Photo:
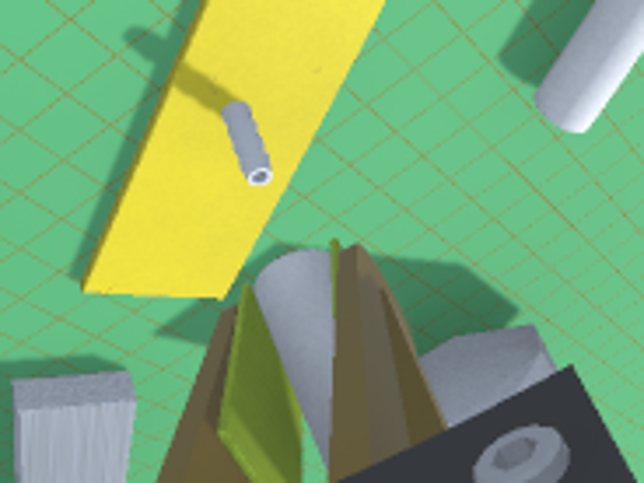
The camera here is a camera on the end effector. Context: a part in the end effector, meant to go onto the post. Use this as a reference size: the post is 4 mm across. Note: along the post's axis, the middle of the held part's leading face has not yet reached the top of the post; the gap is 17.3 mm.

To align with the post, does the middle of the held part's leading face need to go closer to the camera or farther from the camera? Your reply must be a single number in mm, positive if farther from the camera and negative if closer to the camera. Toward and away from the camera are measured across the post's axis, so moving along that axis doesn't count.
1.7
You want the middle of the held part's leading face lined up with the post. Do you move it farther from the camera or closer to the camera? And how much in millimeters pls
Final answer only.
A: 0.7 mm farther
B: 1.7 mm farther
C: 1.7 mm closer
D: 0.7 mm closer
B
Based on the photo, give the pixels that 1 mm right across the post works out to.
8.0
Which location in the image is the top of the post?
(260, 177)
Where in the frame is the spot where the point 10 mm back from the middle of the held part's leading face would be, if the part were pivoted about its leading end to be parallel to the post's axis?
(321, 346)
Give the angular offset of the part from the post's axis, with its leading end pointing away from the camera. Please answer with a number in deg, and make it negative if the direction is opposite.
0.5
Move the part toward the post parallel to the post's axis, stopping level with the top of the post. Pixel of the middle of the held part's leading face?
(255, 170)
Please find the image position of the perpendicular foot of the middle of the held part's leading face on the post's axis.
(300, 283)
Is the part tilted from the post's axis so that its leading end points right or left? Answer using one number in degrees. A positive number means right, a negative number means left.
-2.2
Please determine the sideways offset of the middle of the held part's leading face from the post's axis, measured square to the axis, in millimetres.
1.7 mm
